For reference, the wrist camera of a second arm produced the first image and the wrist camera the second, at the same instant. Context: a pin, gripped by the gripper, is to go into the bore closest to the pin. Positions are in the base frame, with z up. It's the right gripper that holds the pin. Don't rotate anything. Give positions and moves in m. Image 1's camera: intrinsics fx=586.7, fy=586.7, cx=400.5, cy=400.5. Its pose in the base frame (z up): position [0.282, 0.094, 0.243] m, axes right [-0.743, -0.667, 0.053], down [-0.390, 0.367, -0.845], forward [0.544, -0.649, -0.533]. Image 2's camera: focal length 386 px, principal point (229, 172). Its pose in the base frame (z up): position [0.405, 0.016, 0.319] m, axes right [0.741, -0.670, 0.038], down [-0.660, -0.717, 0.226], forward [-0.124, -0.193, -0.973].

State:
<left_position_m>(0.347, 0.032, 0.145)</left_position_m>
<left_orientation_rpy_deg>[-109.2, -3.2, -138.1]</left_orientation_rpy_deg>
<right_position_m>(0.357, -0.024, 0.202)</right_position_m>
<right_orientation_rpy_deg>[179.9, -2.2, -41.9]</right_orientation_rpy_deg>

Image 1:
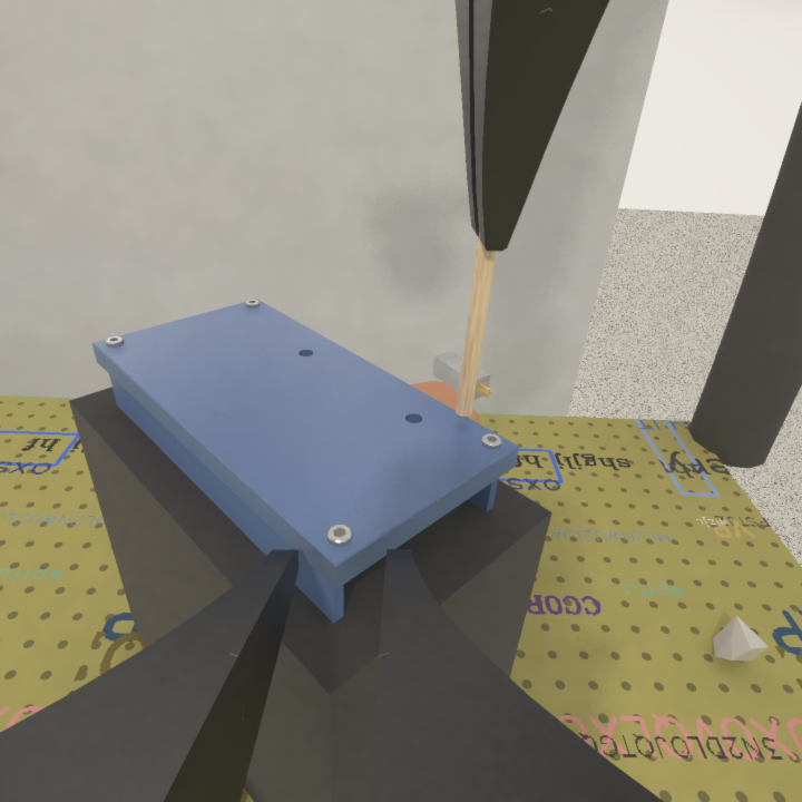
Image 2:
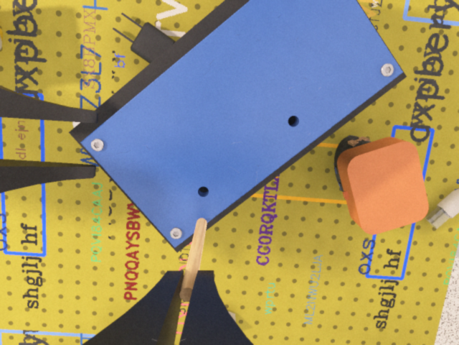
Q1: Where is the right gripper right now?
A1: (0.357, -0.024, 0.202)
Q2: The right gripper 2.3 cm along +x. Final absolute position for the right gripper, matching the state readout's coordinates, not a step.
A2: (0.380, -0.024, 0.202)
